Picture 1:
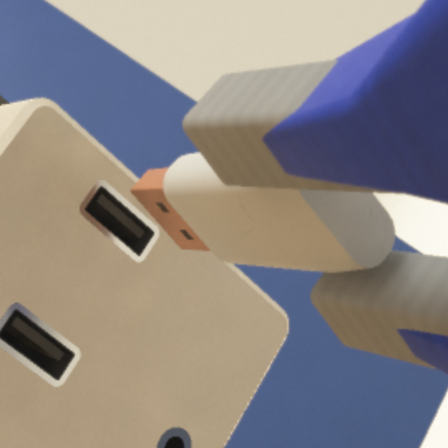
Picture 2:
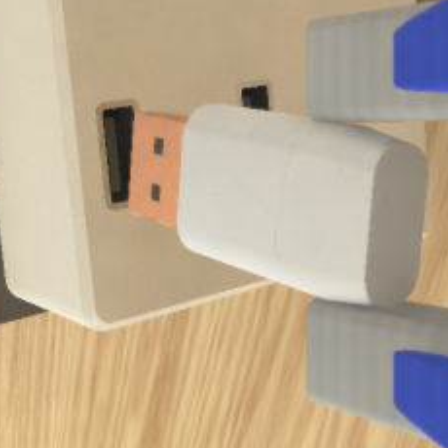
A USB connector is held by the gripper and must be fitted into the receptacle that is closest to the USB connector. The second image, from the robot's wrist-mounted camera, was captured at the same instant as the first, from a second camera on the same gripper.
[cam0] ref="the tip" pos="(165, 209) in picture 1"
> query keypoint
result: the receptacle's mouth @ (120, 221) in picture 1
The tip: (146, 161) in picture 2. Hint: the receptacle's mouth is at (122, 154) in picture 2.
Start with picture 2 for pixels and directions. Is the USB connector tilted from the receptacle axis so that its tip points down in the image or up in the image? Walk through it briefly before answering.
Tip at (146, 161)
30 mm back along its center line: (321, 206)
If it were straight, that would be at (318, 182)
The difference has a component of 23.2 px down in the image
At about 10.7 px/mm, that's 23.2 / 10.7 = 2.2 mm
Its back end leans asin(2.2 / 30) = 4° that way, so its tip points up in the image
Final answer: up
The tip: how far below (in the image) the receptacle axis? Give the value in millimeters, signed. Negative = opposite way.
+0.6
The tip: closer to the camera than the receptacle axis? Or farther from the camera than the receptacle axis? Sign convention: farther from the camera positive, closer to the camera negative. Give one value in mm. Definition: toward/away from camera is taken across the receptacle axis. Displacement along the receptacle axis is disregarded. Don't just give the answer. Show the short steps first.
Picture 2: tip at (146, 161), receptacle at (122, 154)
Picture 1: tip at (165, 209), receptacle at (120, 221)
Let g be the gap along the axis, d the offset away from picture 2's camera, and s the offset downward in picture 2
s ≈ 0.6 mm
In picture 2 it looks 2.9 mm out along the axis: 0.52 g + 0.86 d = 2.9
In picture 1 it looks 6.2 mm out along the axis: 0.49 g - 0.64 d - 0.6 s = 6.2
Solving: g = 9.9 mm, d = -2.6 mm
Final answer: -2.6
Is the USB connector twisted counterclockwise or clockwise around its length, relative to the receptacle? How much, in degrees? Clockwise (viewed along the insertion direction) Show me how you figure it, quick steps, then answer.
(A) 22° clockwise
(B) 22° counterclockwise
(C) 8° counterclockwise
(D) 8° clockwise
Across its tip, its midline runs from (142, 211) to (149, 111)
Matched to the receptacle, that would run from (148, 211) to (143, 112)
So it's rolled about 8° clockwise
Final answer: D
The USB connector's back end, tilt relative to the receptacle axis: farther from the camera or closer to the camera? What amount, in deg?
2° farther
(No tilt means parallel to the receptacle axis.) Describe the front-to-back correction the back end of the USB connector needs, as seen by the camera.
Leaning toward the camera
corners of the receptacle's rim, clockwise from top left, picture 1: (100, 184), (155, 232), (139, 257), (83, 209)
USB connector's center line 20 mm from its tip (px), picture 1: (242, 208)
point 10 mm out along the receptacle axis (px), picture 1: (154, 224)
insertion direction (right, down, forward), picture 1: [-0.49, 0.02, 0.87]
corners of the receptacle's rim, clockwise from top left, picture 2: (101, 109), (133, 104), (142, 197), (111, 204)
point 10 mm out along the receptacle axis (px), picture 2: (165, 159)
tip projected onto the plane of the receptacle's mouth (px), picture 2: (104, 156)
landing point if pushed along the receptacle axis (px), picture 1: (130, 207)
